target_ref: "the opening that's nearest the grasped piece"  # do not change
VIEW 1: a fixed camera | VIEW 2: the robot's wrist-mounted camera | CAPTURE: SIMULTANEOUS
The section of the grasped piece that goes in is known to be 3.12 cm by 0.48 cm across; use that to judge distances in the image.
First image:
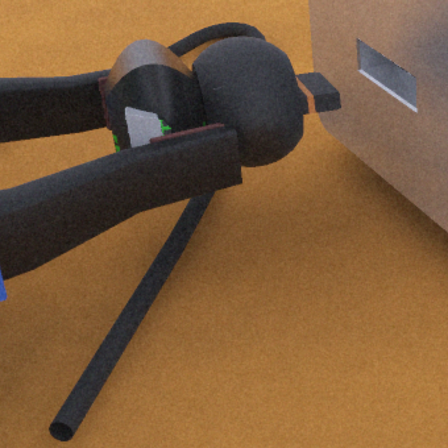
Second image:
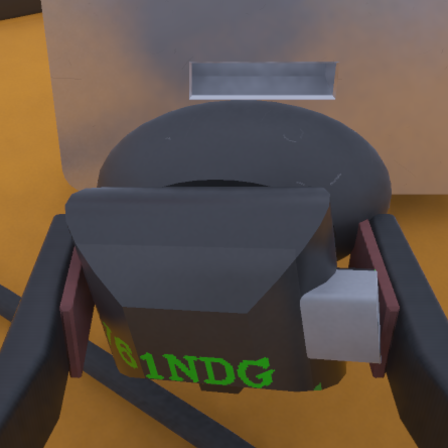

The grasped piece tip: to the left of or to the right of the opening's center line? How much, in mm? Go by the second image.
3.7 mm left

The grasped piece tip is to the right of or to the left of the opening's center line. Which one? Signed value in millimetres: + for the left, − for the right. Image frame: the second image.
3.7

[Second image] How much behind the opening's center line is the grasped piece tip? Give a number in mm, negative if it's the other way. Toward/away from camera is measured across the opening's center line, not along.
1.8

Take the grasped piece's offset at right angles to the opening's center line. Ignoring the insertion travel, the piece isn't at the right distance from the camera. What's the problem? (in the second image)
It's too far from the camera.

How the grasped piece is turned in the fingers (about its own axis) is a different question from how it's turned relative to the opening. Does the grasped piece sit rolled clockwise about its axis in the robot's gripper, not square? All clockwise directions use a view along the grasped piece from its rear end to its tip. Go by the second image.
no

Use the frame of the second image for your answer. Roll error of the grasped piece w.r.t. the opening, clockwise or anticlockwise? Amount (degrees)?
10 degrees anticlockwise

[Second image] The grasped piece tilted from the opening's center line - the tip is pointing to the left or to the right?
right

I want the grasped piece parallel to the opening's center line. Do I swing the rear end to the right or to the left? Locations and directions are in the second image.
right
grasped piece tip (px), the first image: [329, 89]
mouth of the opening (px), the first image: [385, 73]
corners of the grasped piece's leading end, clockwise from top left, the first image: [319, 72], [339, 91], [341, 108], [321, 87]
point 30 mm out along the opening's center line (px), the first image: [289, 95]
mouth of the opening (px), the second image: [263, 80]
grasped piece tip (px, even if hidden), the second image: [255, 123]
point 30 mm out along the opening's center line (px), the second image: [276, 148]
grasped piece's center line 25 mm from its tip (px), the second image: [235, 192]
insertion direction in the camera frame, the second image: [0.00, -0.48, 0.88]
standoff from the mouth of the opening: 16.3 mm
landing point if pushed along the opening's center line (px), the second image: [249, 89]
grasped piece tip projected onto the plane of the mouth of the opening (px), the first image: [380, 78]
